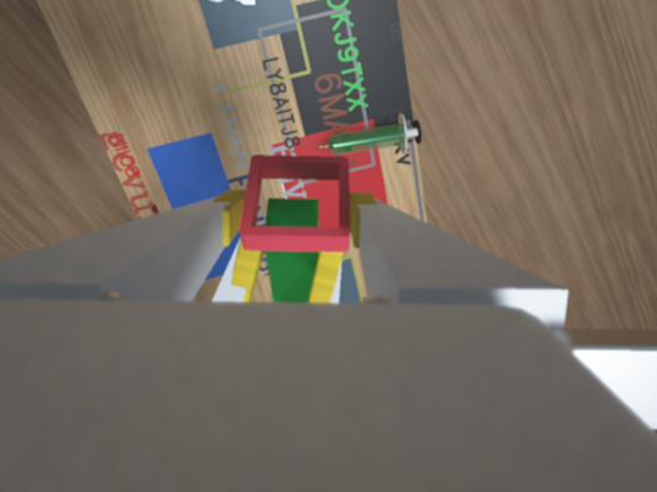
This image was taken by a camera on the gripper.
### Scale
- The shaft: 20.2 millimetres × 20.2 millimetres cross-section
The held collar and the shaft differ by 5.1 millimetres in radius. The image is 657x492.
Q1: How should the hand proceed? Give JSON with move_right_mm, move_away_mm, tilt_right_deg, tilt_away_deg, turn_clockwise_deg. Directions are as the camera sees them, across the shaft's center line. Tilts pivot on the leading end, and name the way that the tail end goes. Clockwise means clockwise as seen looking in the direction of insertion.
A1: {"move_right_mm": -2.8, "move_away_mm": 0.3, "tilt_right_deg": 0, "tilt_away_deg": 0, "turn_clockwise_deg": 0}
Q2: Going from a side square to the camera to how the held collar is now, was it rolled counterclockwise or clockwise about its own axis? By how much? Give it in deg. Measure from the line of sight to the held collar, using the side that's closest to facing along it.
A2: clockwise, 5 deg
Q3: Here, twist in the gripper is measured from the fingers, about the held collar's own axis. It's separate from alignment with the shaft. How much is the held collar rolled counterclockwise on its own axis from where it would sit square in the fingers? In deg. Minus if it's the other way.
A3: 0
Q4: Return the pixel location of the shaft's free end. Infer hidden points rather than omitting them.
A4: [291, 215]
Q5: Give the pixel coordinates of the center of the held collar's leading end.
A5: [298, 209]
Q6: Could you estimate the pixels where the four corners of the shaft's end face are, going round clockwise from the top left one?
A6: [272, 198], [313, 199], [312, 233], [268, 232]
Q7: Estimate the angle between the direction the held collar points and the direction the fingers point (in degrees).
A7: 50 deg
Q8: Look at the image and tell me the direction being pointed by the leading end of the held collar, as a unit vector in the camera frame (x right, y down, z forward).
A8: [-0.03, 0.63, 0.77]
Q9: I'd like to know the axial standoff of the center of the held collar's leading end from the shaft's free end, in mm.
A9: 3.7 mm
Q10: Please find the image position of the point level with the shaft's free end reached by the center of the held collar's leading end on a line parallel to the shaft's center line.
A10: [298, 215]
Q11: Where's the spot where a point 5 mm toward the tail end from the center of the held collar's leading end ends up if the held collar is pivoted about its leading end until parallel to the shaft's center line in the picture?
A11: [298, 201]
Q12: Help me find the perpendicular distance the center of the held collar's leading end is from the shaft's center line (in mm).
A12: 2.8 mm
